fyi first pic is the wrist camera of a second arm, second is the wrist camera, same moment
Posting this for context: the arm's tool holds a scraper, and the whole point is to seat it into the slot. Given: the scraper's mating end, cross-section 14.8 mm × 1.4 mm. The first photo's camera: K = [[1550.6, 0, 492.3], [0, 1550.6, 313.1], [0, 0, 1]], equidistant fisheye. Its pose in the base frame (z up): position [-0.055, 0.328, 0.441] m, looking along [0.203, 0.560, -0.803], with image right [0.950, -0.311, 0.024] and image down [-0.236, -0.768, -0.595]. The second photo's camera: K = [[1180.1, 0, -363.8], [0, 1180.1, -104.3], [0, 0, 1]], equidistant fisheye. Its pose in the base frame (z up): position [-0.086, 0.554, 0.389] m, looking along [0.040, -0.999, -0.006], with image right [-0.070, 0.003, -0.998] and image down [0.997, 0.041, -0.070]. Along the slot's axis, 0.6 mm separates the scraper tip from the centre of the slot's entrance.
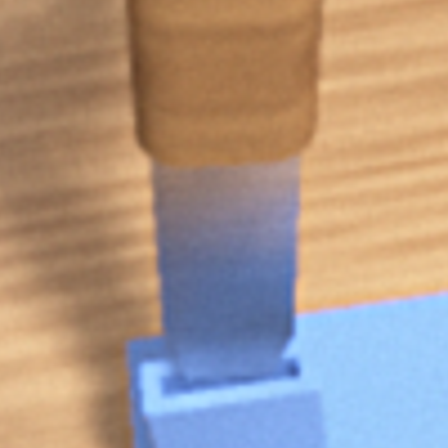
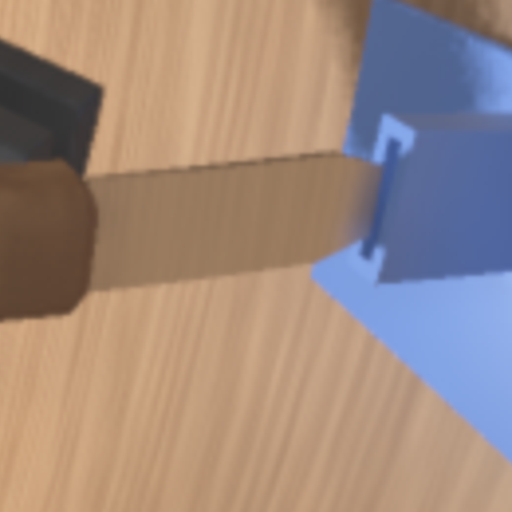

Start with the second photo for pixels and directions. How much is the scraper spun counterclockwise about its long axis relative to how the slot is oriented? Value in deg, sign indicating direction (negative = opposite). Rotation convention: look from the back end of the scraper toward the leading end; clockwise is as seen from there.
-2
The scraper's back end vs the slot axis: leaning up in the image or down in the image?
down
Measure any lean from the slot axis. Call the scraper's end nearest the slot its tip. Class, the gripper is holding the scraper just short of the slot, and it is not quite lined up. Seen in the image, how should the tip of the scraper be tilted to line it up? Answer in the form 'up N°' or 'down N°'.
down 5°
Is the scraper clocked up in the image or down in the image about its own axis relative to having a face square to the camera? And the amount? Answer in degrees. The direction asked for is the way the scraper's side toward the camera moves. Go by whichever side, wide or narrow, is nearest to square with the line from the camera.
down, 28°
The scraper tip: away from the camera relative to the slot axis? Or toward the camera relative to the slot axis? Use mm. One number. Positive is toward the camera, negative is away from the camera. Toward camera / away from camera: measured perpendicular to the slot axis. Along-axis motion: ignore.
-0.2
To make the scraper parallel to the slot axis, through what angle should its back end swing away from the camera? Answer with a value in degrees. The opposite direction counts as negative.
-3
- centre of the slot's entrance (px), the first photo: (229, 376)
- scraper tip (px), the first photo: (230, 374)
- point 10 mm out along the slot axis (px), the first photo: (219, 326)
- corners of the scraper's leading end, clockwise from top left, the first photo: (187, 375), (272, 369), (272, 374), (187, 380)
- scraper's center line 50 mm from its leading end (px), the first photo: (224, 62)
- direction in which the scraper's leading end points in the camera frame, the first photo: [-0.12, 0.60, 0.79]
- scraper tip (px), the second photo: (375, 200)
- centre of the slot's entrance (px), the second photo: (380, 199)
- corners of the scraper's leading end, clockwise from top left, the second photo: (381, 163), (384, 165), (370, 236), (367, 234)
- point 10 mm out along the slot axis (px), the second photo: (318, 202)
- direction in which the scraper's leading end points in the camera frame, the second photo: [1.00, -0.02, -0.02]
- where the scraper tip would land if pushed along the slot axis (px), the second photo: (379, 200)
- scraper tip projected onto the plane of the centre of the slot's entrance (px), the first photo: (230, 377)
